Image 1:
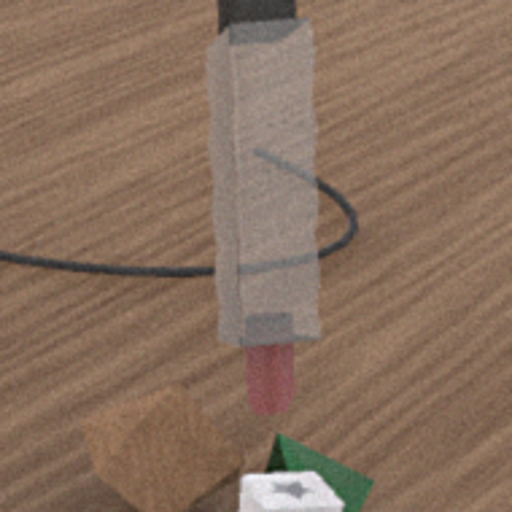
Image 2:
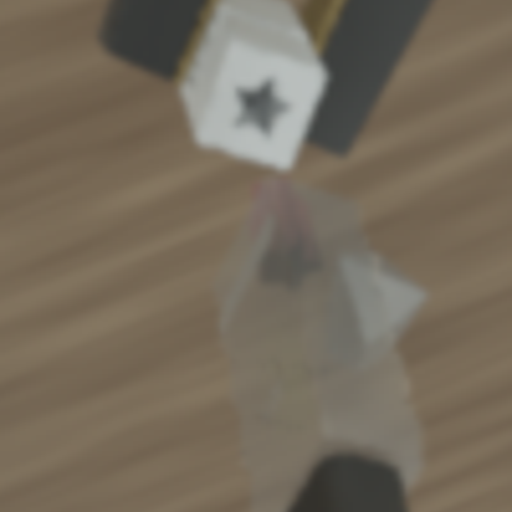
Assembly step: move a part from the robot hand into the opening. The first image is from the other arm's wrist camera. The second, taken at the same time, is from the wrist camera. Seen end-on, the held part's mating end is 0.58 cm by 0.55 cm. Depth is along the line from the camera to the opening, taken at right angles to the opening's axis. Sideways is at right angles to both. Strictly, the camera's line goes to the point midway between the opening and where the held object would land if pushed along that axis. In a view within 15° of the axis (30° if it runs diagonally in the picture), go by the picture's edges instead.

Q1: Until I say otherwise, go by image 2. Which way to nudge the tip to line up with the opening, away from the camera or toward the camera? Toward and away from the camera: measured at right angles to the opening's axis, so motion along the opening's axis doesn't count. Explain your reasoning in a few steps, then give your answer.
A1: Image 2: tip at (273, 192), opening at (261, 108)
Image 1: tip at (269, 412), opening at (291, 487)
Let g be the gap along the axis, d the offset away from image 2's camera, and s the offset to the right in image 2
s ≈ -1.8 mm
In image 2 it looks 7.4 mm out along the axis: 0.36 g + 0.93 d + 0.01 s = 7.4
In image 1 it looks 8.9 mm out along the axis: 0.93 g + 0.18 d - 0.33 s = 8.9
Solving: g = 8.0 mm, d = 4.9 mm
So: Toward
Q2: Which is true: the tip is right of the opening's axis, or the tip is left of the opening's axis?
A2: Left
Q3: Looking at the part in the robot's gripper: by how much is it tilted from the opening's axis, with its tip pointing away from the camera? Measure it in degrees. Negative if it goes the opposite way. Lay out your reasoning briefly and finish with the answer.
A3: Tip at (273, 192)
30 mm back along its center line: (318, 398)
If it were straight, that would be at (327, 334)
The difference has a component of 59.3 px away from the camera
At about 10.8 px/mm, that's 59.3 / 10.8 = 5.5 mm
Its rear end leans asin(5.5 / 30) = 11° that way, so its tip points toward the camera
So: -11
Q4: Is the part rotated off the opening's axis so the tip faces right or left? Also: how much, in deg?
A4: Right, 5 degrees
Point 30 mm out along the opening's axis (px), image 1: (316, 233)
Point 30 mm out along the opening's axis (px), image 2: (312, 234)
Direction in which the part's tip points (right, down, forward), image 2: [-0.09, -0.76, 0.65]
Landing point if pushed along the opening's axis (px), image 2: (261, 161)
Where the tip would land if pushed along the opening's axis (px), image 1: (264, 473)
